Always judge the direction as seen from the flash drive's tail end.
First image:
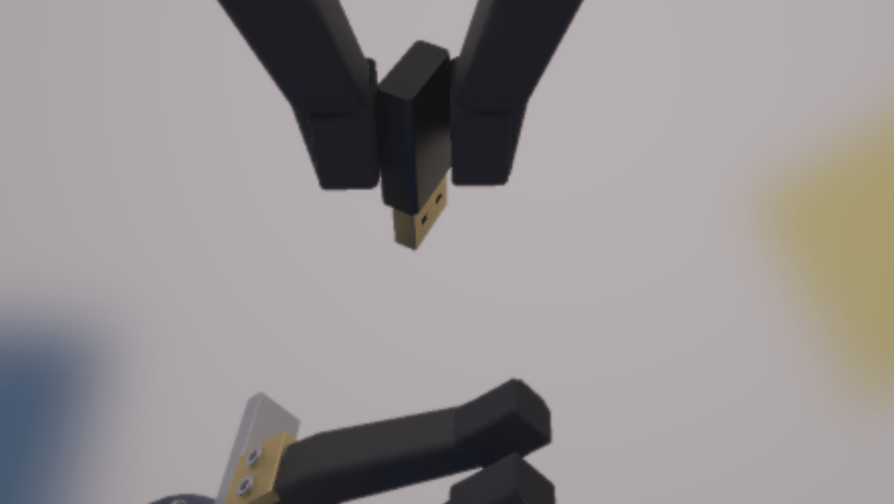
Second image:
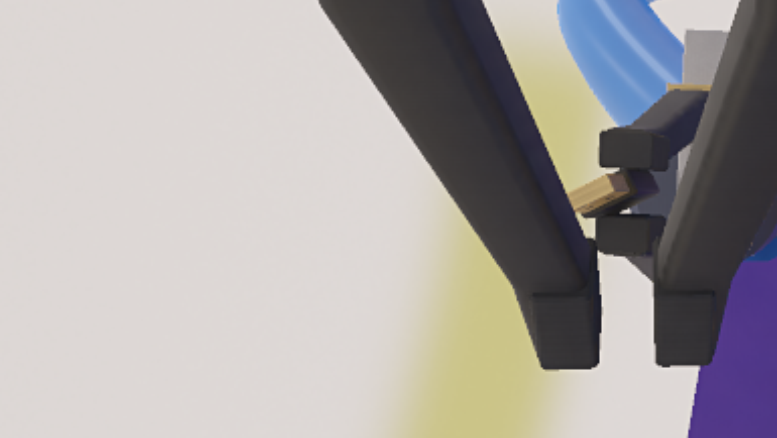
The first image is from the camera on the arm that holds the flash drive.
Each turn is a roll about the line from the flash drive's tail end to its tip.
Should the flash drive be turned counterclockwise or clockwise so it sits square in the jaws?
Counterclockwise

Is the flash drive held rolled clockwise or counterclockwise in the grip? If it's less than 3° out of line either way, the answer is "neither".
Clockwise

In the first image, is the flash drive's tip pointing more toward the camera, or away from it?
Away
